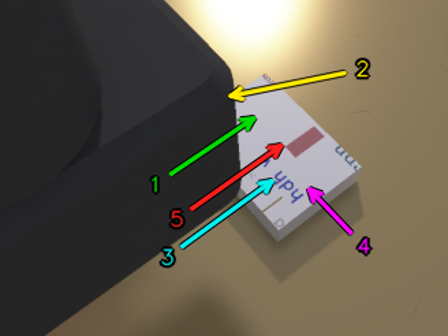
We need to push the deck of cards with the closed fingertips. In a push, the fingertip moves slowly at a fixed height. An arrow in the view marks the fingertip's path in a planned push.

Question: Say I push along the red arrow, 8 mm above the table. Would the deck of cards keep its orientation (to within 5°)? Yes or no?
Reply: Yes
